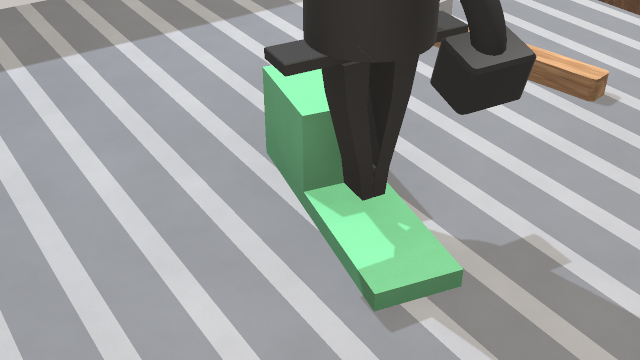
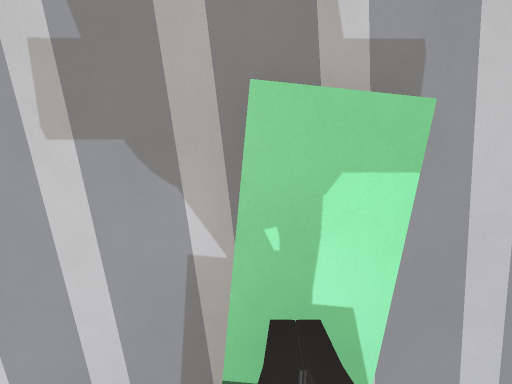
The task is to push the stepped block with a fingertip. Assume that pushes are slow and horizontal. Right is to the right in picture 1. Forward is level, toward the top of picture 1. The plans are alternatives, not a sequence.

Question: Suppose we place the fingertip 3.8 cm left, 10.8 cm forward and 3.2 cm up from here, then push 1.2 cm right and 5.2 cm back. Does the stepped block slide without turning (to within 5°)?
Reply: Yes

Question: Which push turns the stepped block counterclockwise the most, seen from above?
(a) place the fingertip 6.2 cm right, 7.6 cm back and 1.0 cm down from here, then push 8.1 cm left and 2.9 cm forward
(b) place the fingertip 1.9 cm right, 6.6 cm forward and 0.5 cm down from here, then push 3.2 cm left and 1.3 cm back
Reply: (b)
